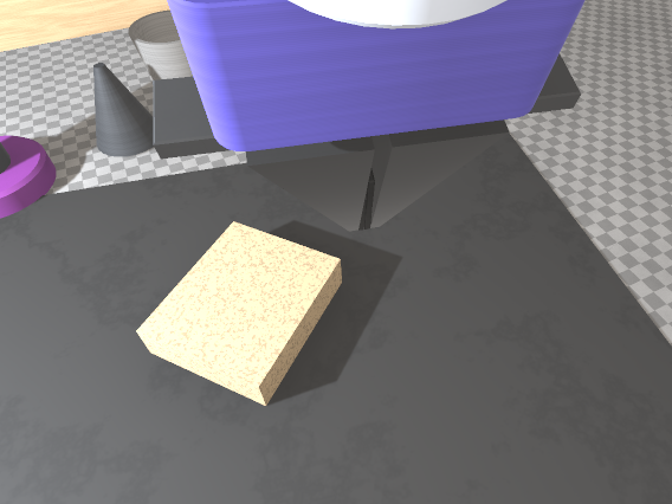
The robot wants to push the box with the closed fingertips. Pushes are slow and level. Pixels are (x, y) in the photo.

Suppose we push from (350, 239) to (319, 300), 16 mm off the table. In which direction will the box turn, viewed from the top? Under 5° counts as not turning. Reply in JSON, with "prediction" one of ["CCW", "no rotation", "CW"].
{"prediction": "CW"}
